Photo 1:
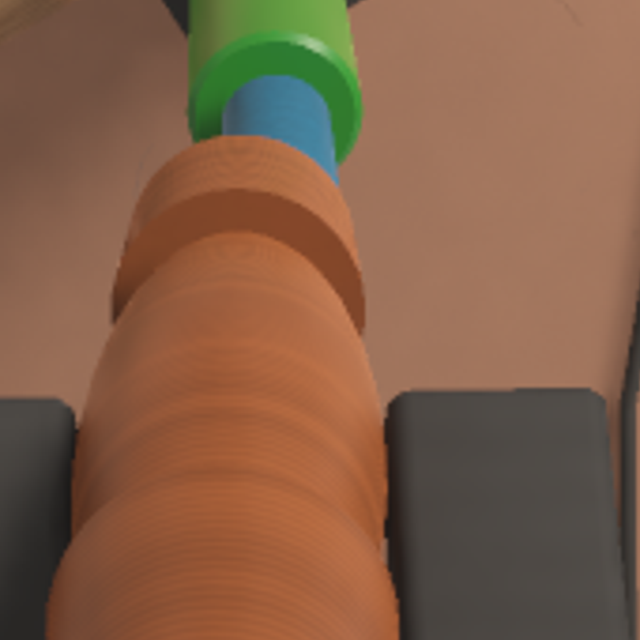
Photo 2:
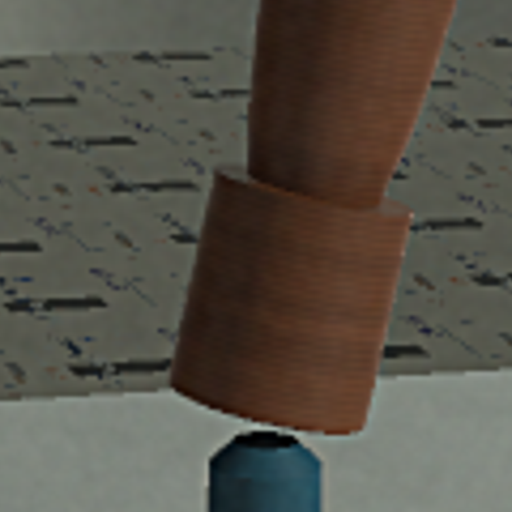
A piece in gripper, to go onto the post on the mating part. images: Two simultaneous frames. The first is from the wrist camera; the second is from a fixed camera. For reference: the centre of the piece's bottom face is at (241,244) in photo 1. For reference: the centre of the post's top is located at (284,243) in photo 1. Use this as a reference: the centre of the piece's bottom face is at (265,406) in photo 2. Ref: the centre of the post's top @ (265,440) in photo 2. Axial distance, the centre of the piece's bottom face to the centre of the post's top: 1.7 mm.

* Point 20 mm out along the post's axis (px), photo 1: (295,400)
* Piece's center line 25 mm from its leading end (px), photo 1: (235,359)
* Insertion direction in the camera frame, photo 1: [-0.01, -0.45, 0.89]
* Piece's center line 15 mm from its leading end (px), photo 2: (310,203)
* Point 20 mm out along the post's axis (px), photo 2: (270,165)
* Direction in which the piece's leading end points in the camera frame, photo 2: [-0.21, 0.97, 0.07]
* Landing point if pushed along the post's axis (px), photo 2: (264,428)
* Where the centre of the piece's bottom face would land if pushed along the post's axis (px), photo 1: (240,233)
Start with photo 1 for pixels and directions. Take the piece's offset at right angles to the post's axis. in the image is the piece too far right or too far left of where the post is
too far left
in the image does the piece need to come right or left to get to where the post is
right
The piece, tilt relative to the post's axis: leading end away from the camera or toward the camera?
Away
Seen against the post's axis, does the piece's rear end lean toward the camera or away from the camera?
Toward
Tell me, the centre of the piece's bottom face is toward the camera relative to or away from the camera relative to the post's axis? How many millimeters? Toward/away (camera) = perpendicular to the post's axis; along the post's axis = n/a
1 mm toward
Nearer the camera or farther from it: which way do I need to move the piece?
Farther from it.
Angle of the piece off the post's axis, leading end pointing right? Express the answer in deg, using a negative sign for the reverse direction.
+1
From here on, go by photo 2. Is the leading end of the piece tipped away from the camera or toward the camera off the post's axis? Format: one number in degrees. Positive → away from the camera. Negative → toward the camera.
-5
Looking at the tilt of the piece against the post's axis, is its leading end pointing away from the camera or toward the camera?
Toward
